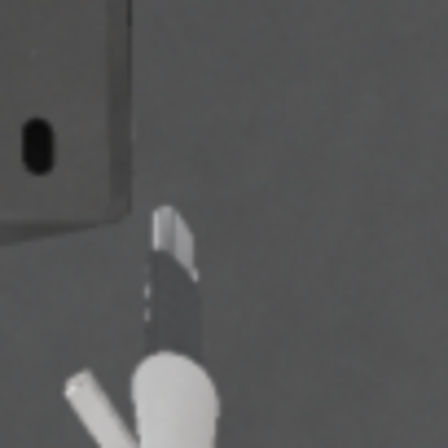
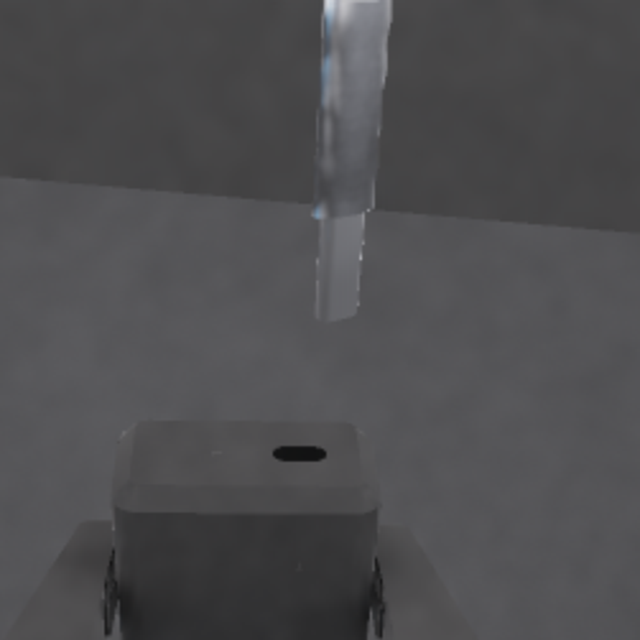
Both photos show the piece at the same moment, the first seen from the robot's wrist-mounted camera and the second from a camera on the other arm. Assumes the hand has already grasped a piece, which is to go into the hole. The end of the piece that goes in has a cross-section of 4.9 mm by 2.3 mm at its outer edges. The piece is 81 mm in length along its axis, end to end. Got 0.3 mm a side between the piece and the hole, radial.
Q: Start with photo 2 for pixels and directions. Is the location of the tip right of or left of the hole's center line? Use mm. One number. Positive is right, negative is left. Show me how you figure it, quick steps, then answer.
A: Tip at [335, 315], hole at [299, 453]
Gap along the axis ≈ 9.6 mm
Pushed straight in, it lands at [330, 395]
Its miss has a component of 27.7 px right
Scale that way ≈ 9.29 px/mm
Offset = 27.7 / 9.29 = 3.0 mm
So: 3.0
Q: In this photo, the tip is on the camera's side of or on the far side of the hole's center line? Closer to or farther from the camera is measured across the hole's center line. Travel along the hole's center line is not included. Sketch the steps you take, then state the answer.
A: Photo 2: tip at [335, 315], hole at [299, 453]
Photo 1: tip at [173, 229], hole at [38, 146]
Let g be the gap along the axis, d the offset away from photo 2's camera, and s the offset to the right in photo 2
s ≈ 3.0 mm
In photo 2 it looks 14.8 mm out along the axis: 0.85 g + 0.53 d - 0.01 s = 14.8
In photo 1 it looks 12.8 mm across the axis (right is positive): 1.0 d + 0.08 s = 12.8
Solving: g = 9.6 mm, d = 12.6 mm
So: far side
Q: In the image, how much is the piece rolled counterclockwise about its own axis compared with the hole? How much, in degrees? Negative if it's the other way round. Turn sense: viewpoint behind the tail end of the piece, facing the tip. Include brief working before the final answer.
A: Across its tip, its midline runs from [316, 319] to [354, 310]
Matched to the hole, that would run from [313, 314] to [358, 315]
So it's rolled about 29° counterclockwise
So: 29
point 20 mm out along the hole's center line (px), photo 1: [26, 236]
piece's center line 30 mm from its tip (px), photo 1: [175, 389]
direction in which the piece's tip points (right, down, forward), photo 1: [-0.01, -0.59, 0.81]
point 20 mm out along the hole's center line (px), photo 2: [308, 269]
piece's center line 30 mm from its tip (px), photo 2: [357, 7]
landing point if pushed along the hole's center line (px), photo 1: [172, 187]
